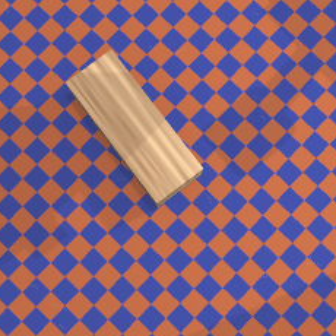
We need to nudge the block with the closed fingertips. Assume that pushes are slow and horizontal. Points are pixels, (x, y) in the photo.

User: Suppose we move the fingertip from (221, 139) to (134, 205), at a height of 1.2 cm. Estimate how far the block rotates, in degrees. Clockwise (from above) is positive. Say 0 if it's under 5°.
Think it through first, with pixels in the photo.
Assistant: In the photo, it goes mostly left.
The center of mass is at (134, 129).
The push's line passes below the center of mass.
Pushing left, below the center of mass, turns it clockwise.
Answer: 51
